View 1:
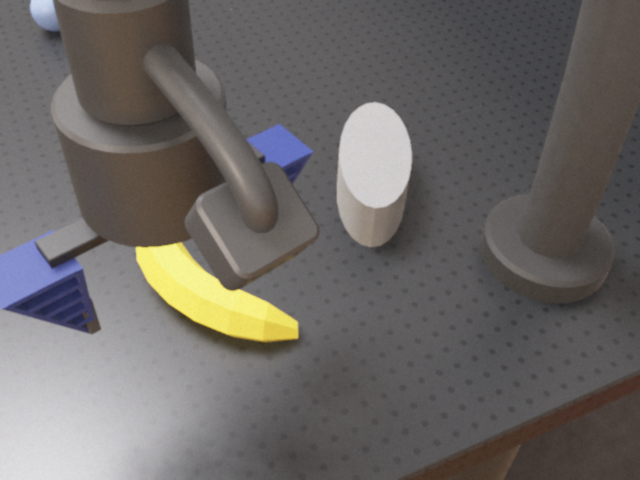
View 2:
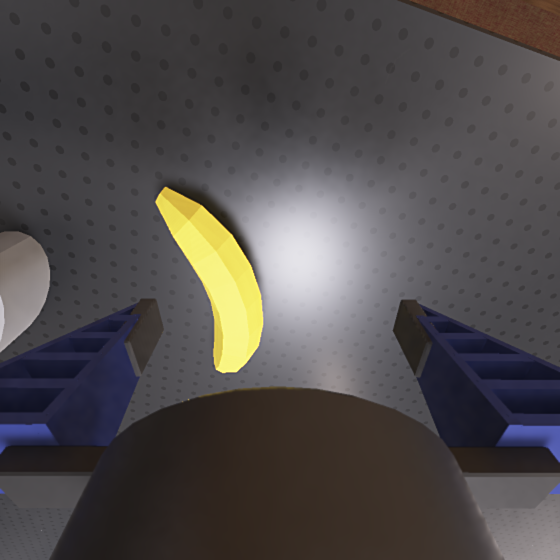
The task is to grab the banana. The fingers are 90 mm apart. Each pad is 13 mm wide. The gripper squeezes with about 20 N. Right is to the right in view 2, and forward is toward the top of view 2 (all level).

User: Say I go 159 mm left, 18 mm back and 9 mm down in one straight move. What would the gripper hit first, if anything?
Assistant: Nothing
